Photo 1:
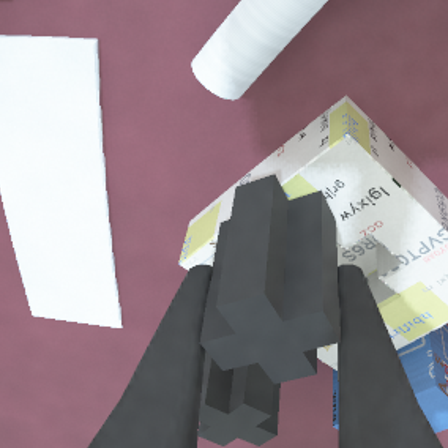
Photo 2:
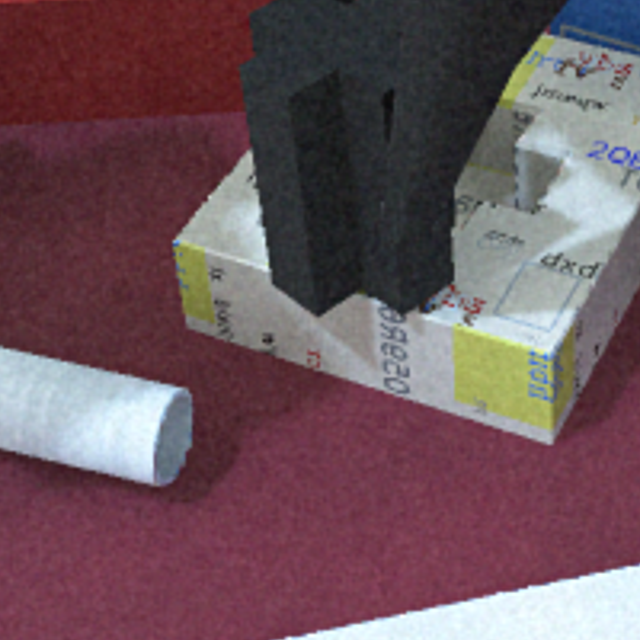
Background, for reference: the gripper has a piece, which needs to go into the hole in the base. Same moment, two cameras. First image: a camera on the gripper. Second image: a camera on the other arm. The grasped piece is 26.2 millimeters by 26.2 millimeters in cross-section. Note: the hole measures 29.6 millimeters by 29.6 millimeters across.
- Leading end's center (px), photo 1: (277, 221)
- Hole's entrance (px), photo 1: (342, 279)
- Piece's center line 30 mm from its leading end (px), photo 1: (271, 314)
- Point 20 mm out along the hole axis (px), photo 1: (343, 337)
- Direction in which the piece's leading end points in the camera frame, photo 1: [-0.02, -0.70, 0.71]
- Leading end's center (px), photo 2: (365, 255)
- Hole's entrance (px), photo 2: (456, 156)
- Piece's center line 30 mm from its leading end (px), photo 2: (347, 83)
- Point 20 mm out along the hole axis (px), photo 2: (452, 48)
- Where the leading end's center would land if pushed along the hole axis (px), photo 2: (365, 261)
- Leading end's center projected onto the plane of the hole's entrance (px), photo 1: (278, 218)
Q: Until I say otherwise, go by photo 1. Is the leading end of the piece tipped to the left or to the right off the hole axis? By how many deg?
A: Left, 1.4 deg
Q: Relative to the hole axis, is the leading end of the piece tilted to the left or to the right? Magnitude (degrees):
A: Left, 1.4 deg
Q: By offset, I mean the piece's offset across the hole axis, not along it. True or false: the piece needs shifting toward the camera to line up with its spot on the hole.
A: False
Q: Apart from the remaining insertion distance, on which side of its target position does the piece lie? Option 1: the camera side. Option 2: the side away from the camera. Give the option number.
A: 1
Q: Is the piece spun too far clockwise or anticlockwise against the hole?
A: clockwise
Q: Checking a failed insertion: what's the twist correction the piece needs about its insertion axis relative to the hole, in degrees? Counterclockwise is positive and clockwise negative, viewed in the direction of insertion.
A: 21.8°
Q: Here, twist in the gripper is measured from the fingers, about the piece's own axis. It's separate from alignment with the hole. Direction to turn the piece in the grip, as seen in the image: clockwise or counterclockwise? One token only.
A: clockwise
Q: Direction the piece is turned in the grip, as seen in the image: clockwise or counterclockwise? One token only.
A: counterclockwise
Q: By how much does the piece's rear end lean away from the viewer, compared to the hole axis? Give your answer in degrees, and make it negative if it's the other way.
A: -0.8
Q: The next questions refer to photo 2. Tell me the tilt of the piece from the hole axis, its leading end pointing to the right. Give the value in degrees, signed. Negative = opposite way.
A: 1.1
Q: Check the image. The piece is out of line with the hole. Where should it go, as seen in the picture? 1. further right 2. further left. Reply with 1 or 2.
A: 1
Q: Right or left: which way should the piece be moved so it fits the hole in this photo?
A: right
